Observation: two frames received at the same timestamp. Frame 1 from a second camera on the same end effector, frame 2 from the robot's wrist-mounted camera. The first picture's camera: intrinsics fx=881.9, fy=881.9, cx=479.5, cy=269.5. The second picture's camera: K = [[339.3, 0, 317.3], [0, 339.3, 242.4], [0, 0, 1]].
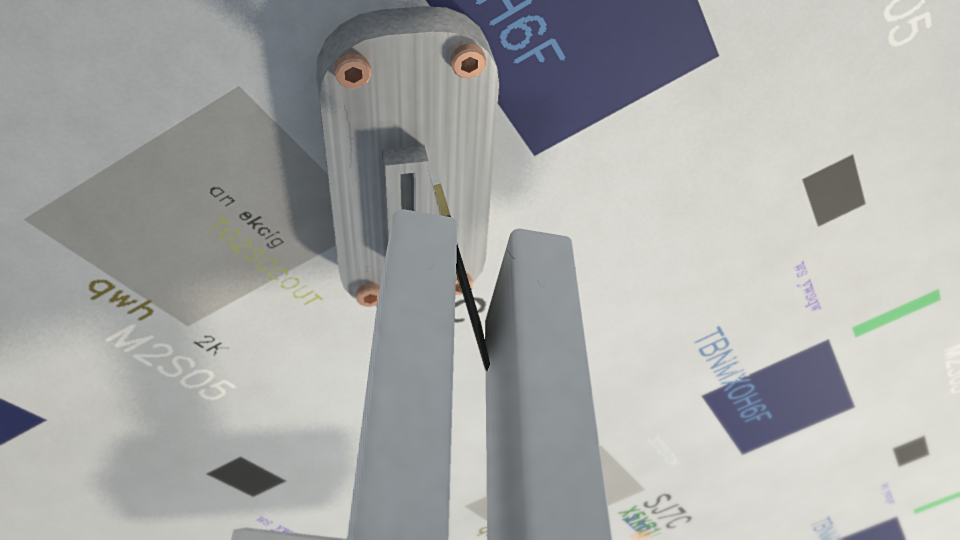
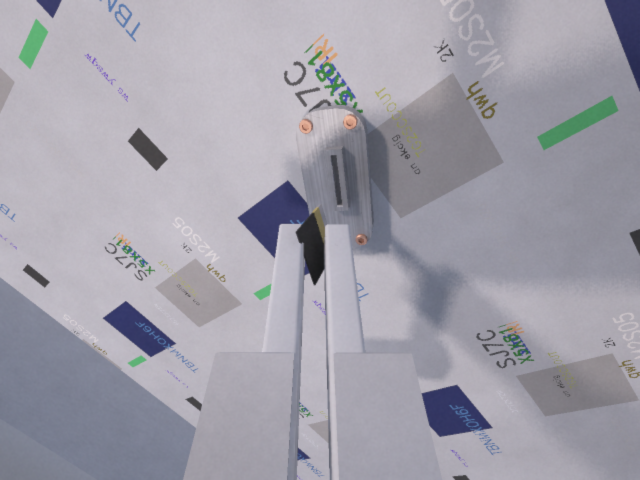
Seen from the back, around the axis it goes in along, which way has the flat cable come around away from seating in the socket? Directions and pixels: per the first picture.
Counterclockwise
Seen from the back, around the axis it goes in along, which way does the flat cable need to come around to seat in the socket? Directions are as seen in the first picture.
Clockwise
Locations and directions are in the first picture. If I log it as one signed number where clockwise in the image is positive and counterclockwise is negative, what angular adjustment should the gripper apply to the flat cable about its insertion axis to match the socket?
10°
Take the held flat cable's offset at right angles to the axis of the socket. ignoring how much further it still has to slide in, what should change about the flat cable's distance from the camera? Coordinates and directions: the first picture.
make it farther
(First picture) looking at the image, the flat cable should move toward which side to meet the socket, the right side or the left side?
the left side
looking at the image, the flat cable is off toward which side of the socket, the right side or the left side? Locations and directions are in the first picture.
the right side
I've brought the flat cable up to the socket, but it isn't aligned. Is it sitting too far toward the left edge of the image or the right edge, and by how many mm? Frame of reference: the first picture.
The right edge, 6.0 mm
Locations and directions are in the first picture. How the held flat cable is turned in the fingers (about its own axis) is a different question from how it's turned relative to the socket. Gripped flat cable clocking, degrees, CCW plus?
+18°
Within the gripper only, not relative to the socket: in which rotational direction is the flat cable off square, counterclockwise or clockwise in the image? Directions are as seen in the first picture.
Counterclockwise
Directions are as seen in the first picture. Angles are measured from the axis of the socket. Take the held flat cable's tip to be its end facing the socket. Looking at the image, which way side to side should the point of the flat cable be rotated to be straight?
Right
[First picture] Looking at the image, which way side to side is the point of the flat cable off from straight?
Left
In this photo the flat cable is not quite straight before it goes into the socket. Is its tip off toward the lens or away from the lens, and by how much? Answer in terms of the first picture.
Toward the lens, 7°
